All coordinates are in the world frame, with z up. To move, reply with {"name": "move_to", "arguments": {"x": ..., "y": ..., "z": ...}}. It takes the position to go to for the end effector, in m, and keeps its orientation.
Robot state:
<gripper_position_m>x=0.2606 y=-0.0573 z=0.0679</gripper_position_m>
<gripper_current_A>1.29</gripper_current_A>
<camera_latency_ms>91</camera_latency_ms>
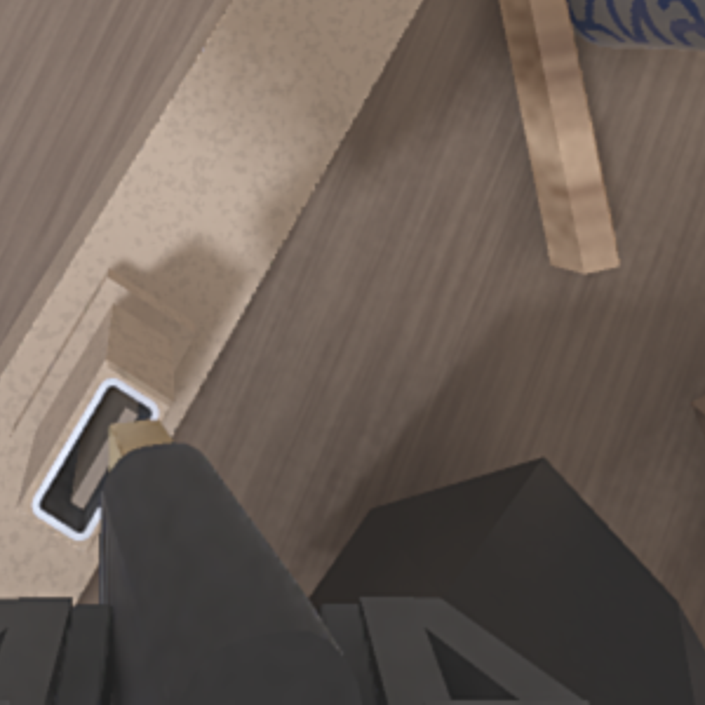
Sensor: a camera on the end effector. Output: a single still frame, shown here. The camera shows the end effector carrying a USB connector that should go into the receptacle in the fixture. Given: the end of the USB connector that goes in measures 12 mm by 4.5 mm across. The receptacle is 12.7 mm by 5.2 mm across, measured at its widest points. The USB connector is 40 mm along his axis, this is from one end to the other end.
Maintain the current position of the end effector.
{"name": "move_to", "arguments": {"x": 0.2606, "y": -0.0573, "z": 0.0679}}
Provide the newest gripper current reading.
1.29 A
